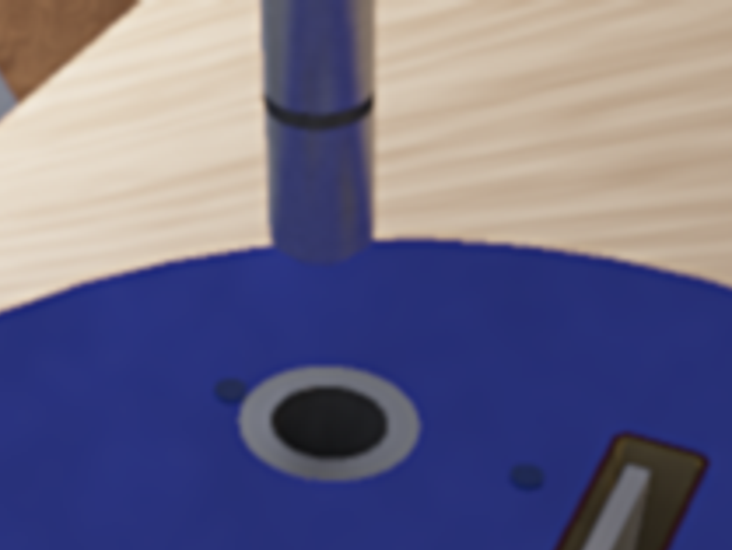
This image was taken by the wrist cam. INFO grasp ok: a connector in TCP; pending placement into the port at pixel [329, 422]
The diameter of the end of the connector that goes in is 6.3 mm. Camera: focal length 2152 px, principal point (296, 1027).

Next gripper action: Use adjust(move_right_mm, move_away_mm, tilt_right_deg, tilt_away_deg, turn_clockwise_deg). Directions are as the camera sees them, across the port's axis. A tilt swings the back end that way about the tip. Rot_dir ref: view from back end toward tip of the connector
adjust(1.0, -7.4, 3, 0, 0)
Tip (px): (321, 244)
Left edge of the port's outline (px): (269, 419)
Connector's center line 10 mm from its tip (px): (319, 81)
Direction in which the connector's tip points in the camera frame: [0.02, 0.60, 0.80]
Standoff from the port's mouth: 7 mm
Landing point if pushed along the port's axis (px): (317, 345)
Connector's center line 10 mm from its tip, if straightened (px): (329, 82)
